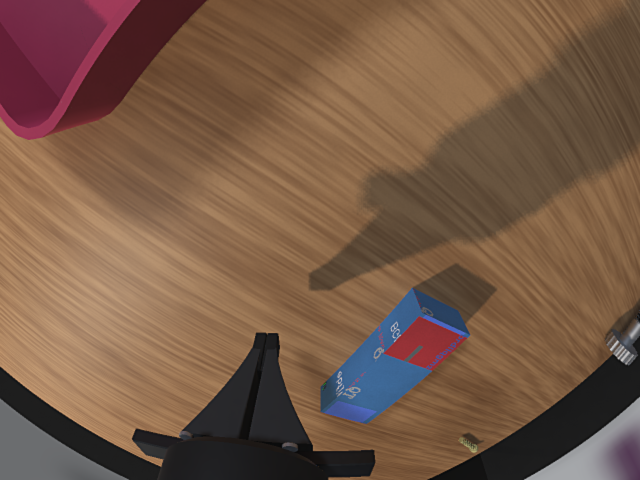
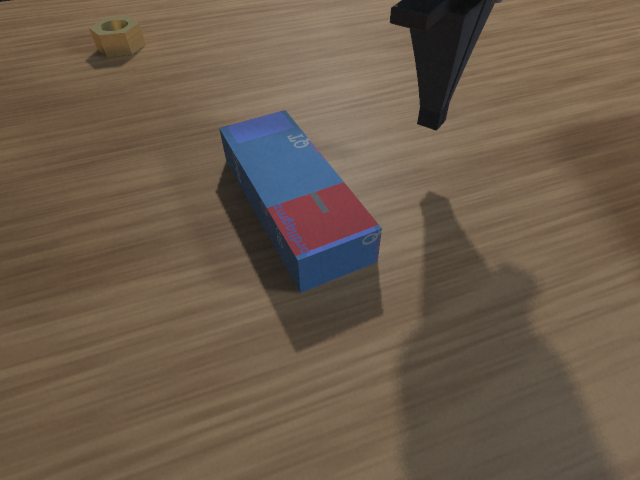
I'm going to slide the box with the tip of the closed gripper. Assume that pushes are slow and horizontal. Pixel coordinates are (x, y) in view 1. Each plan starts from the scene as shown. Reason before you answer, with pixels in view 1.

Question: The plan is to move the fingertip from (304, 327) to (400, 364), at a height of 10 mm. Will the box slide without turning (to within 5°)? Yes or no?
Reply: Center of mass: (387, 366)
Looking along the push, its line passes 5 mm left of the center of mass.
Pushing on the left turns it clockwise.
Answer: No

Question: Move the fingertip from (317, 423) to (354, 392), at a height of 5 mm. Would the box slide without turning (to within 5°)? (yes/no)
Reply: Center of mass: (387, 366)
Looking along the push, its line passes 2 mm right of the center of mass.
That leaves almost no lever to turn it.
Answer: yes

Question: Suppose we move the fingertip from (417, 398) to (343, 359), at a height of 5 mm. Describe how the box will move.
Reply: Center of mass: (387, 366)
Looking along the push, its line passes 16 mm left of the center of mass.
Pushing on the left turns it clockwise.
Answer: It slides, and turns clockwise by about 50° (seen from above).

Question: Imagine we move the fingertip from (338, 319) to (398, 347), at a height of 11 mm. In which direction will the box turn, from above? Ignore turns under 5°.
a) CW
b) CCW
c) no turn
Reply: Center of mass: (387, 366)
Looking along the push, its line passes 17 mm left of the center of mass.
Pushing on the left turns it clockwise.
Answer: a

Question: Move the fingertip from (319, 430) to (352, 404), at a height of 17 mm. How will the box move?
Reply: Center of mass: (387, 366)
Looking along the push, its line passes 1 mm left of the center of mass.
That leaves almost no lever to turn it.
Answer: It slides along with almost no turn.
